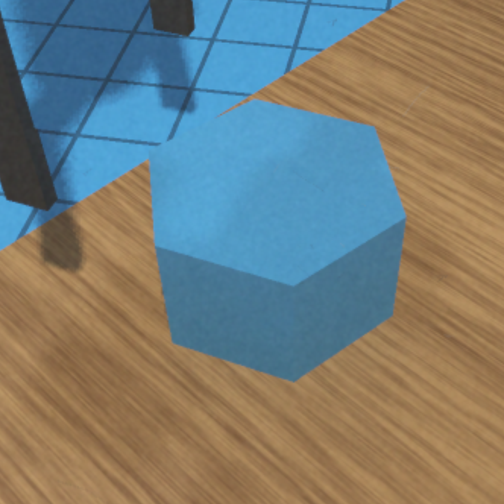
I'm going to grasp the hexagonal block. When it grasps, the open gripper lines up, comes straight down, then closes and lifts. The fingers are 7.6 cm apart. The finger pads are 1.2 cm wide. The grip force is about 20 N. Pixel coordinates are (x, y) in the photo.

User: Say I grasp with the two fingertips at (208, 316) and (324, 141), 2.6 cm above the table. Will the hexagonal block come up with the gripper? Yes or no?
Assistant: Yes
